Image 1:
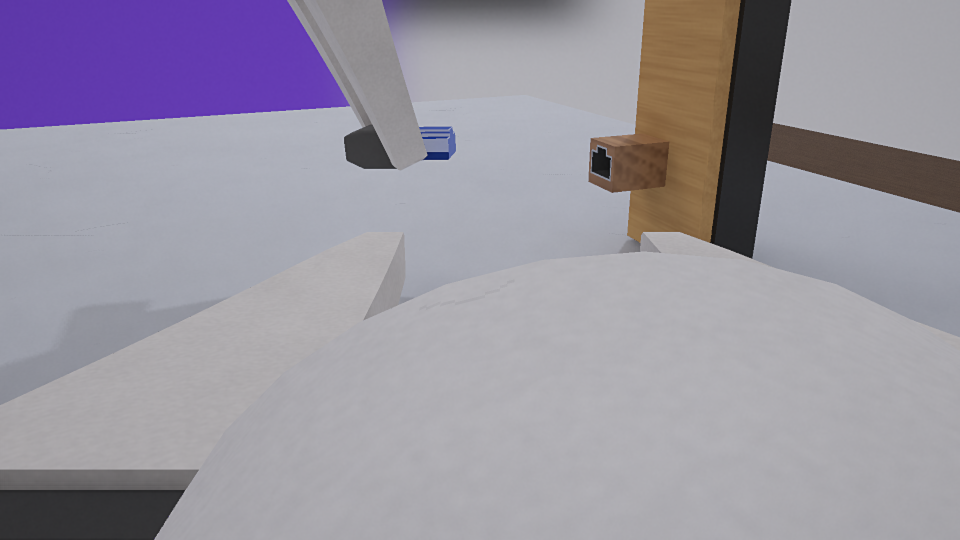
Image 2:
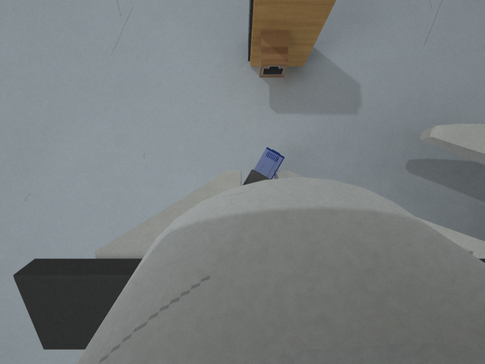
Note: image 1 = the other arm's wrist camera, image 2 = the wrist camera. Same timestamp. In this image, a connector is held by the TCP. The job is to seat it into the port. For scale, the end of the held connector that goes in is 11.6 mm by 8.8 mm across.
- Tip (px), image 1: (452, 145)
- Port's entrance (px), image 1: (601, 164)
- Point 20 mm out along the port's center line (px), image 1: (548, 170)
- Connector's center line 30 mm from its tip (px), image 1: (360, 146)
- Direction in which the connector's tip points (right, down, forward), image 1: [0.99, 0.02, -0.17]
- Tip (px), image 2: (275, 152)
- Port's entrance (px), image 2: (273, 71)
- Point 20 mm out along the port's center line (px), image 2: (273, 102)
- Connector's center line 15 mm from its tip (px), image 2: (262, 175)
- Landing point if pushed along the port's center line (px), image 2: (274, 61)
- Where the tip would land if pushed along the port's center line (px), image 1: (602, 132)
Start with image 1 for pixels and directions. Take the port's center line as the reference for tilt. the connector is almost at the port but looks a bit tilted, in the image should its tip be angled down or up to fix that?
its tip should be angled up.
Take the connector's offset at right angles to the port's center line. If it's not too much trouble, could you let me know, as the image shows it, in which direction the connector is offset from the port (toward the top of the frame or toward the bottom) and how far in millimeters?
Toward the top of the frame, 10.8 mm
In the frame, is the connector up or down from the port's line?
It's up from the line in the frame.
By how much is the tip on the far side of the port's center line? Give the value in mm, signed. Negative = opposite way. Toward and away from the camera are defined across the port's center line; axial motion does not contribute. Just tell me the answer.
-2.1
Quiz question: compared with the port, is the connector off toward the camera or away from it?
Toward it
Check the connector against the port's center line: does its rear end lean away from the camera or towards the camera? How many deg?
Away, 30°
